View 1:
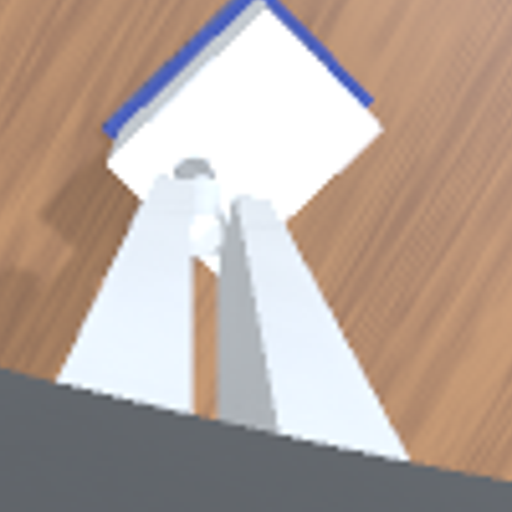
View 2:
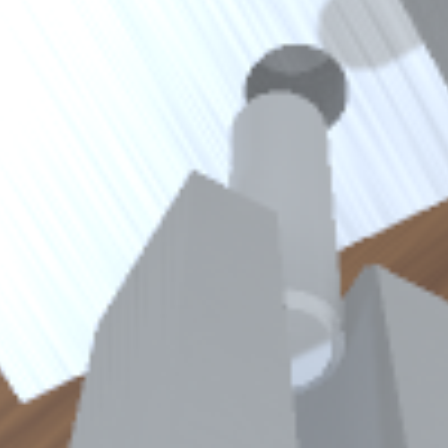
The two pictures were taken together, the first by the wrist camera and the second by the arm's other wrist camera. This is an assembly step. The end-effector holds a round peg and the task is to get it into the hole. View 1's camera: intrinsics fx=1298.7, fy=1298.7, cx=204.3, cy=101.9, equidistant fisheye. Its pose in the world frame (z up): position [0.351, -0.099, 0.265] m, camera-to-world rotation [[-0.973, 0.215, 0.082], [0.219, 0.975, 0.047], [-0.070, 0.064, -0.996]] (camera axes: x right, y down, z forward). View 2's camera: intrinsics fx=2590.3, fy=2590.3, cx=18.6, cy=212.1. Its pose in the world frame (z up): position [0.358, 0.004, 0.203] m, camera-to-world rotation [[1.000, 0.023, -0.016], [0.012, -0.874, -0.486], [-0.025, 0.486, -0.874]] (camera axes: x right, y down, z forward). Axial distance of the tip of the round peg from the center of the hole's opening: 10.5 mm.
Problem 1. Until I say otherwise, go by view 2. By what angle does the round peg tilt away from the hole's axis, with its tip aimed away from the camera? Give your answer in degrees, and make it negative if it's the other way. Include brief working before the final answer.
If it were straight, the round peg would be seen about 22° from end-on
It's seen about 22° from end-on
Its back end leans 22 - 22 = 0°
Answer: 0

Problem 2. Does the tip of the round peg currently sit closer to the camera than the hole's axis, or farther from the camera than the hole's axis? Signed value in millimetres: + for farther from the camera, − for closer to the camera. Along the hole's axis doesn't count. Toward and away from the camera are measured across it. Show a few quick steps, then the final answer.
Tip at [278, 132], hole at [296, 92]
Gap along the axis ≈ 10.5 mm
Pushed straight in, it lands at [276, 75]
Its miss has a component of 17.9 px closer to the camera
Scale that way ≈ 13.28 px/mm
Offset = 17.9 / 13.28 = 1.3 mm
Answer: -1.3

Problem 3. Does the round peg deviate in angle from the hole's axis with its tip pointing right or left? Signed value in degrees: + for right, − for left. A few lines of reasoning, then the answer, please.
Tip at [278, 132]
20 mm back along its center line: [283, 260]
If it were straight, that would be at [283, 260]
The difference has a component of 0.0 px right
At about 16.9 px/mm, that's 0.0 / 16.9 = 0.0 mm
Its back end leans asin(0.0 / 20) = 0° that way
Answer: 0
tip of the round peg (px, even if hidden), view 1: [203, 193]
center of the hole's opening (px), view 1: [193, 176]
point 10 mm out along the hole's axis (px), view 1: [193, 187]
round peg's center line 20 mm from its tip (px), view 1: [203, 220]
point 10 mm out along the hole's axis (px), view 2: [299, 147]
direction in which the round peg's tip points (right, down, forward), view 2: [0.08, -0.41, 0.91]
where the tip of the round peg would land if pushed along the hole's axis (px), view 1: [203, 180]
